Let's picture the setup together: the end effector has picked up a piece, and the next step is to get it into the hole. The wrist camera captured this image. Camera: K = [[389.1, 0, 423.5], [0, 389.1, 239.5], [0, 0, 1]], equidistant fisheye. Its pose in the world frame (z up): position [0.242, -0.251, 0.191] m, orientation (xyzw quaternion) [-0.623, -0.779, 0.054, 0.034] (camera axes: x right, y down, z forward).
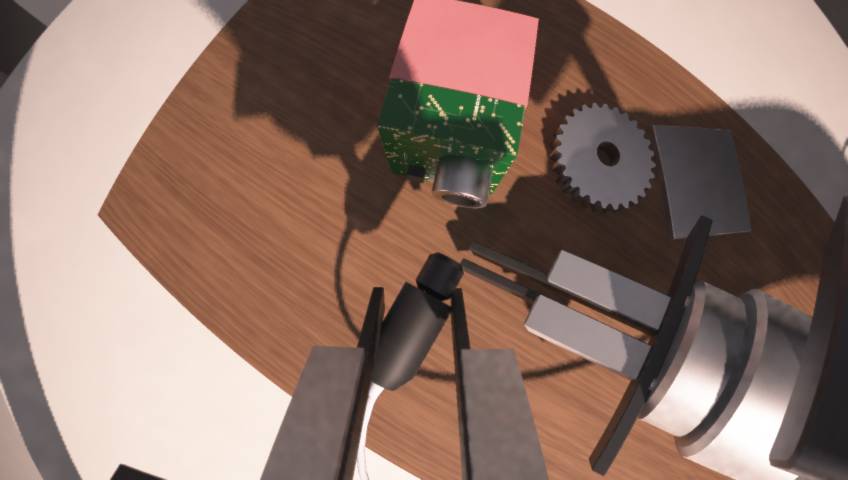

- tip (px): [449, 259]
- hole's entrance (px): [458, 200]
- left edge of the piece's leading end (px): [437, 252]
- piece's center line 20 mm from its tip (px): [421, 309]
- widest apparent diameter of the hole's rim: 35 px
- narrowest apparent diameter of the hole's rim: 8 px
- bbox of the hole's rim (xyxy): [441, 194, 475, 205]
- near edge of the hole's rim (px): [459, 195]
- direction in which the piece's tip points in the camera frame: [0.49, -0.86, 0.11]
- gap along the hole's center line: 26 mm
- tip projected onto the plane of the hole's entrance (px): [465, 186]
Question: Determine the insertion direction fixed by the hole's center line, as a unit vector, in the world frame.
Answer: [-1.00, 0.00, 0.00]
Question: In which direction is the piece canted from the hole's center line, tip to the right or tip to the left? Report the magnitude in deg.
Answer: 17° right
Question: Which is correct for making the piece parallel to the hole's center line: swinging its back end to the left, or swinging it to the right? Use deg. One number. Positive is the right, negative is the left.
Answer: 17
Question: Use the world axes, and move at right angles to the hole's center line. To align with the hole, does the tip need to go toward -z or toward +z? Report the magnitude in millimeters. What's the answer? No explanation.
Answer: 21 mm -z
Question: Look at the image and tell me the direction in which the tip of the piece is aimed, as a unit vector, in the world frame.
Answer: [-0.96, 0.29, -0.01]
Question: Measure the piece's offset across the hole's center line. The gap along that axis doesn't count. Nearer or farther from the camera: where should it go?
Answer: farther
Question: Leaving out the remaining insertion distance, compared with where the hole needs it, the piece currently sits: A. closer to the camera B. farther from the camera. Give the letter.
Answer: A
